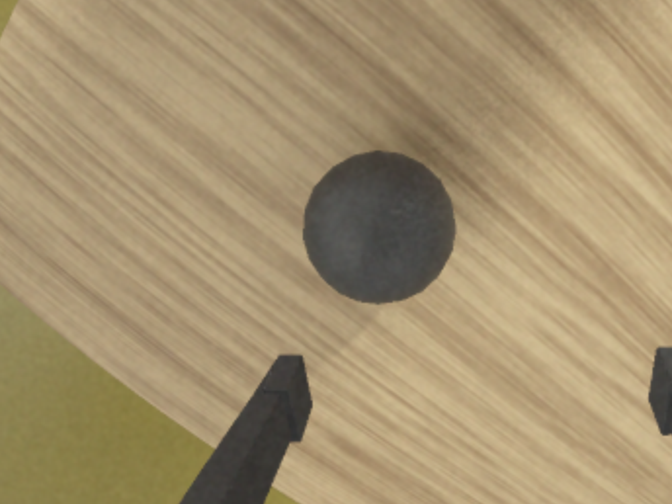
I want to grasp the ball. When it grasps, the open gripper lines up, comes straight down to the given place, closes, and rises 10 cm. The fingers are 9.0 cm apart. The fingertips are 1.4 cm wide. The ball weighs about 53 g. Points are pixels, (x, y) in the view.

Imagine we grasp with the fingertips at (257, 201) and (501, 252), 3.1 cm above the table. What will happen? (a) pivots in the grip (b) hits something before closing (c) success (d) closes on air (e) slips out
c
